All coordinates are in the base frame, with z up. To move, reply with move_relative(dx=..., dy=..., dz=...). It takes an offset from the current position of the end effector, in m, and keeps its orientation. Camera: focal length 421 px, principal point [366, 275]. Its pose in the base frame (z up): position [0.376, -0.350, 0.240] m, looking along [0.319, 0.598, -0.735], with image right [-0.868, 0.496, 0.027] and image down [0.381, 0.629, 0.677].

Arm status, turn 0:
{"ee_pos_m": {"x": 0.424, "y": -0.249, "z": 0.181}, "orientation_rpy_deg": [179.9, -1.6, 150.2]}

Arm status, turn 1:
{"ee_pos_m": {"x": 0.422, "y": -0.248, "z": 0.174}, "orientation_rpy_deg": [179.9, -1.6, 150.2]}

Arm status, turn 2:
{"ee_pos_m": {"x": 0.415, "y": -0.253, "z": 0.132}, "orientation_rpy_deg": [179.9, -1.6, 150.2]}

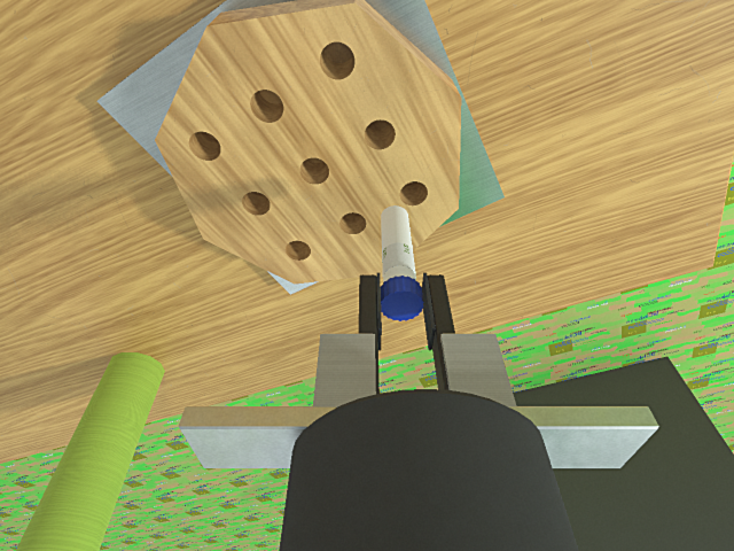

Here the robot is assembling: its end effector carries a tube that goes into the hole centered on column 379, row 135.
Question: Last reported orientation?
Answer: [179.9, -1.6, 150.2]
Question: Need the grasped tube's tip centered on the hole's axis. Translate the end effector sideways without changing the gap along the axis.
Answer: move_relative(dx=-0.005, dy=-0.017, dz=0.000)
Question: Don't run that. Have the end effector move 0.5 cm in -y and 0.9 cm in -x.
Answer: move_relative(dx=-0.009, dy=-0.005, dz=0.000)
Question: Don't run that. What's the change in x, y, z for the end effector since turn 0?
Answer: {"x": -0.009, "y": -0.004, "z": -0.049}
